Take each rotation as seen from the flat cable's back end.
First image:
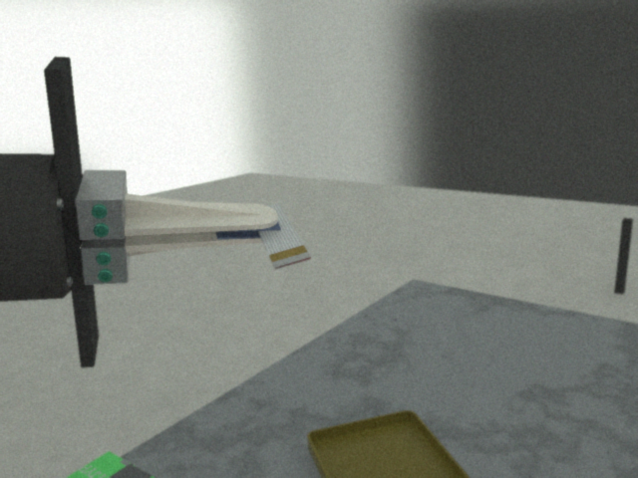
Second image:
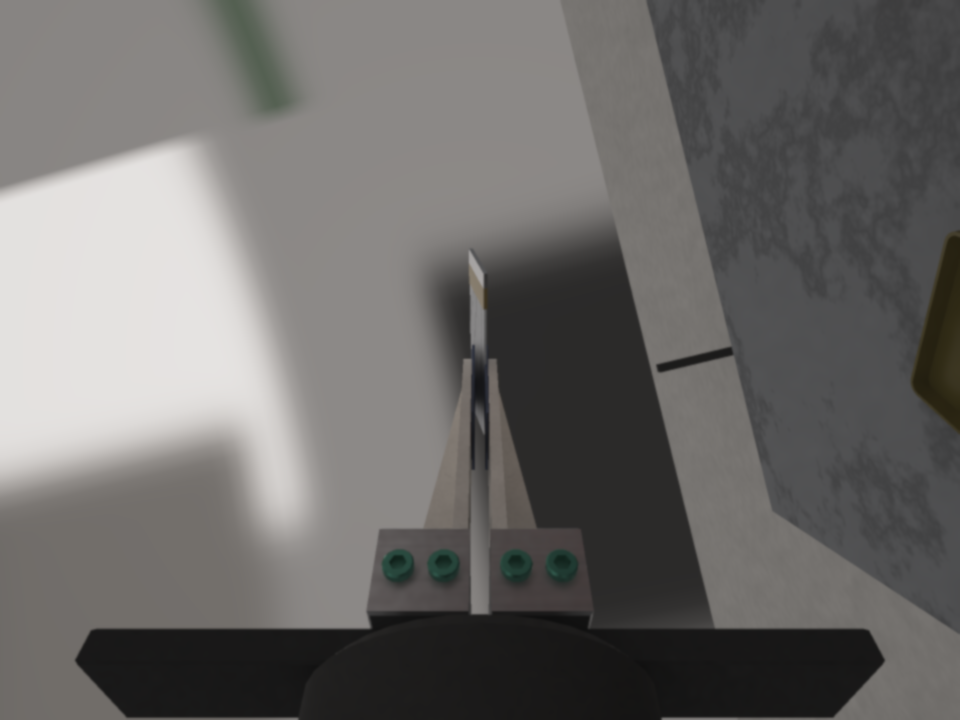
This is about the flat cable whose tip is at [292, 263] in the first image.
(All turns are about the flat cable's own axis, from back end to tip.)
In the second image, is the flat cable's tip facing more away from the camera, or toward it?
toward
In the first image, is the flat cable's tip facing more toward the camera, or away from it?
toward
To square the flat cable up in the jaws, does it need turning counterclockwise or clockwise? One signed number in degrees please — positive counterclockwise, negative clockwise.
14
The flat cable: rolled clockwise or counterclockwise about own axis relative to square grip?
clockwise
